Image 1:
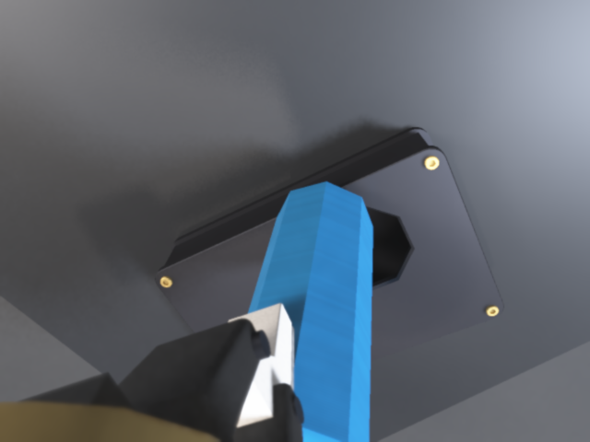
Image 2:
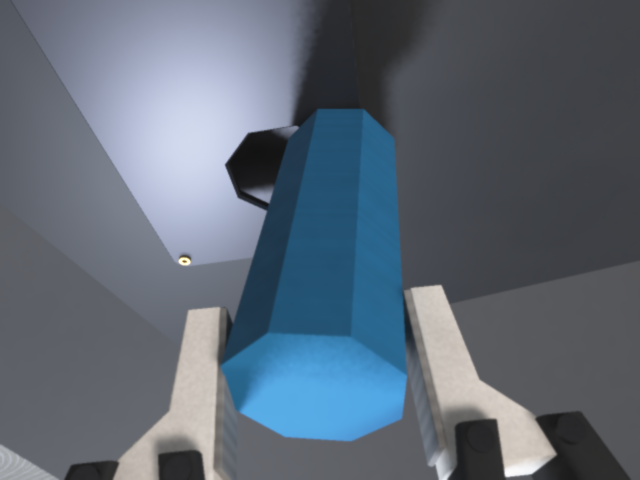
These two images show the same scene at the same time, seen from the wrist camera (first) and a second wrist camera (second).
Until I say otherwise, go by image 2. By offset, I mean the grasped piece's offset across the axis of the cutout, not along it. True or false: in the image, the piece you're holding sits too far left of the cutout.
False
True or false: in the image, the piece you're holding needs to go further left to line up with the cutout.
True
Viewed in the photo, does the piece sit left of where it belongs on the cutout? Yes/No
No
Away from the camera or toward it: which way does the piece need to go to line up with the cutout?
away
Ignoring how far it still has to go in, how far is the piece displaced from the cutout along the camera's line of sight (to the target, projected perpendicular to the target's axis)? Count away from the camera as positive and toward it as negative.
-9.4 mm
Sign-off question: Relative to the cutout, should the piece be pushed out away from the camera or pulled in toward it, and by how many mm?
Out away from the camera, 9.4 mm
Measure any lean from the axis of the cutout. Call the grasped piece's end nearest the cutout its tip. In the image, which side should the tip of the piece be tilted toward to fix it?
Left
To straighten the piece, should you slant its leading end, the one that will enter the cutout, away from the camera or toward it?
toward
